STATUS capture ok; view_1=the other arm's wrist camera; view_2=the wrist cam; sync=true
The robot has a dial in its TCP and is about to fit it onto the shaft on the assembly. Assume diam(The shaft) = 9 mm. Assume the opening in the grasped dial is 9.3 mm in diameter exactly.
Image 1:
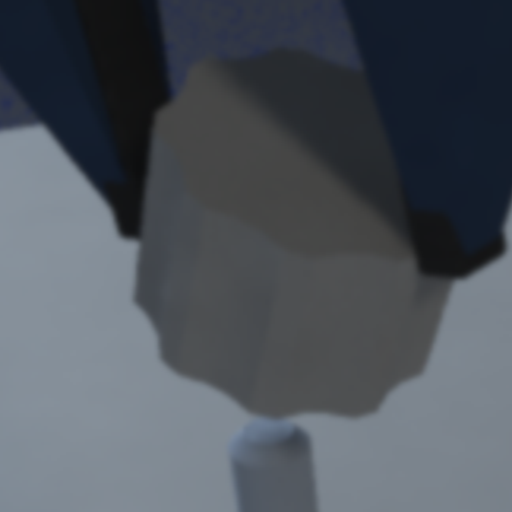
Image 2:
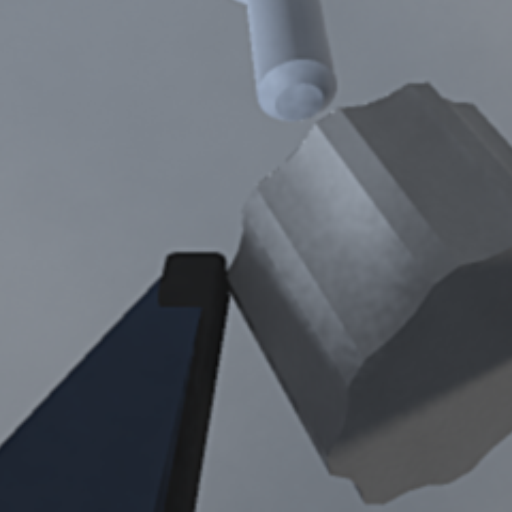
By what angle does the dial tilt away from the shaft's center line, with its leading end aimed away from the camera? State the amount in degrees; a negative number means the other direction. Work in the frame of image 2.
-3
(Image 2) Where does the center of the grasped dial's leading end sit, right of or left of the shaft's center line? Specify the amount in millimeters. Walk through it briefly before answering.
Leading end at [361, 205], shaft at [299, 102]
Gap along the axis ≈ 15.4 mm
Pushed straight on, it lands at [340, 97]
Its miss has a component of 41.1 px right
Scale that way ≈ 9.07 px/mm
Offset = 41.1 / 9.07 = 4.5 mm
Final answer: right, 4.5 mm
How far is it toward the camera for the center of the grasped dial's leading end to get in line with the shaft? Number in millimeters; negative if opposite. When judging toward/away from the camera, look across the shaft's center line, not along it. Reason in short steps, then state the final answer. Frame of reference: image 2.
Image 2: leading end at [361, 205], shaft at [299, 102]
Image 1: leading end at [286, 314], shaft at [268, 430]
Let g be the gap along the axis, d the offset away from image 2's camera, and s the offset to the right in image 2
s ≈ 4.5 mm
In image 2 it looks 11.0 mm out along the axis: 0.69 g + 0.72 d - 0.02 s = 11.0
In image 1 it looks 11.2 mm out along the axis: 0.85 g - 0.41 d - 0.35 s = 11.2
Solving: g = 15.4 mm, d = 0.7 mm
Final answer: 0.7
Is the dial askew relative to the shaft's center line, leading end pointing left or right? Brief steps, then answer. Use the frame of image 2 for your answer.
Leading end at [361, 205]
20 mm back along its center line: [475, 363]
If it were straight, that would be at [398, 390]
The difference has a component of 80.9 px right
At about 11.61 px/mm, that's 80.9 / 11.61 = 7.0 mm
Its rear end leans asin(7.0 / 20) = 20° that way, so its leading end points left
Final answer: left
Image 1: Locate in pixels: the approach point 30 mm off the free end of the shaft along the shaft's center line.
[237, 164]
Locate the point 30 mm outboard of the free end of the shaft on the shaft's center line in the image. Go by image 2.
[337, 342]
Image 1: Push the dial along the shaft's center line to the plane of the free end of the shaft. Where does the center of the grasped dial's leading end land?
[299, 444]
